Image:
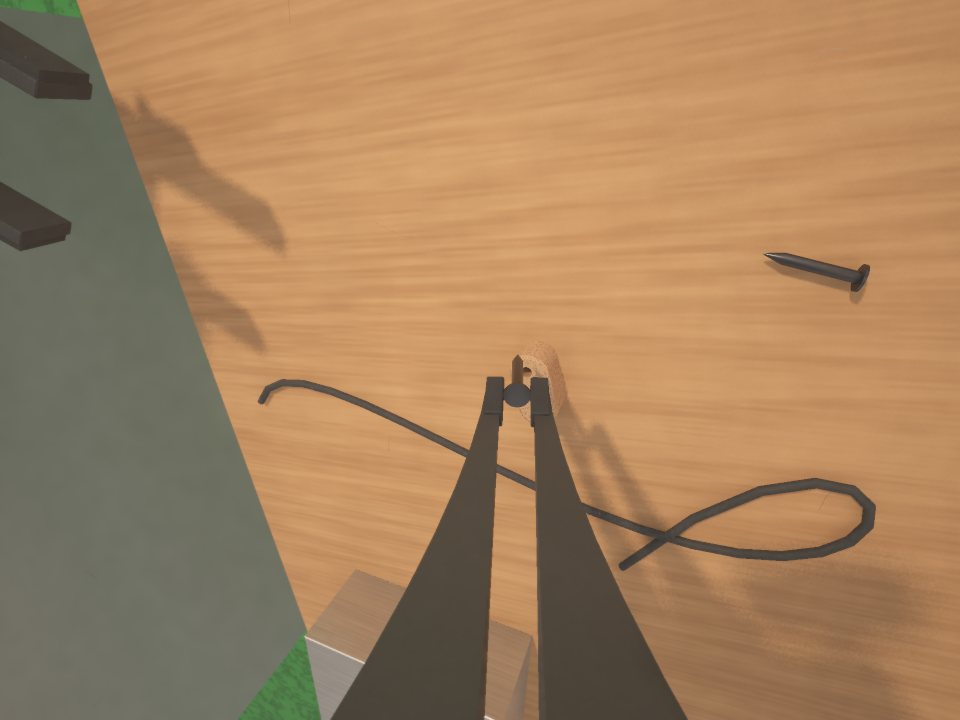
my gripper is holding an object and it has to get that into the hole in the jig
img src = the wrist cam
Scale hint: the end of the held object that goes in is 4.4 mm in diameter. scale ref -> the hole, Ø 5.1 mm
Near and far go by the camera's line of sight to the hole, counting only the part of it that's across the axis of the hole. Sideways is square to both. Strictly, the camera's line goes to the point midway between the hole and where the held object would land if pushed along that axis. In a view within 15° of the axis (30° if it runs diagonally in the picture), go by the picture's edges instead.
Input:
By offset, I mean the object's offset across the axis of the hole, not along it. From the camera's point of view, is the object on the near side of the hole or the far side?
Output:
The near side.
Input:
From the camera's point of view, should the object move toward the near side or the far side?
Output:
Toward the far side.
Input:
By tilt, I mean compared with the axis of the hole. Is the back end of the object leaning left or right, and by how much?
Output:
Right, 16°
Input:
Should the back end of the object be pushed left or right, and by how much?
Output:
Left, 16°
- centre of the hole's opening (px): (526, 372)
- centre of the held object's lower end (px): (517, 355)
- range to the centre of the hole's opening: 22.8 cm
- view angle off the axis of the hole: 32 degrees
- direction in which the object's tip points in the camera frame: [0.07, -0.46, 0.89]
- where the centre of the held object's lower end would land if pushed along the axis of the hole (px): (527, 342)
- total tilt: 18 degrees
